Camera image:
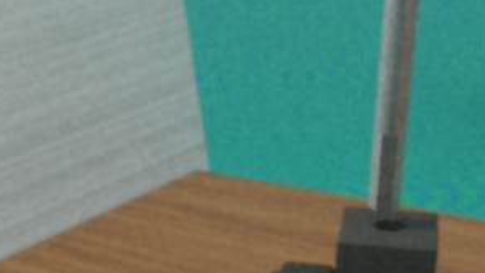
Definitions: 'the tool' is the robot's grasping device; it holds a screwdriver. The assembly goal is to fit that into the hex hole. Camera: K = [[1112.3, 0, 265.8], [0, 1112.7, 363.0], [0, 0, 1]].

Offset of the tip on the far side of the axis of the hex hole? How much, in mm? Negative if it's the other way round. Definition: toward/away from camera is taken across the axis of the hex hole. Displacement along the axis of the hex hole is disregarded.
0.6
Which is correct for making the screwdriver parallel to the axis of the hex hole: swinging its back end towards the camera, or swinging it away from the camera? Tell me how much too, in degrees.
0.0°
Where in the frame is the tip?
(383, 208)
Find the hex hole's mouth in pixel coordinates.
(389, 225)
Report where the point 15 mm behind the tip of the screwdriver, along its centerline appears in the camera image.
(394, 89)
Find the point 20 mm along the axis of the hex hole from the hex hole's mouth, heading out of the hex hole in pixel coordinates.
(404, 65)
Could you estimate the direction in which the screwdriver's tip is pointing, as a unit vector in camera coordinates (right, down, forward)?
[-0.03, 0.87, 0.49]
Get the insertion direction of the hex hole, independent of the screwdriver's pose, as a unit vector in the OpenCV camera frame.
[-0.03, 0.87, 0.49]
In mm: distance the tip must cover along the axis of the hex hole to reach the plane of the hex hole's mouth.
2.0 mm
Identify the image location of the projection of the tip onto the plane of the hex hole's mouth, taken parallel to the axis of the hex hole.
(381, 223)
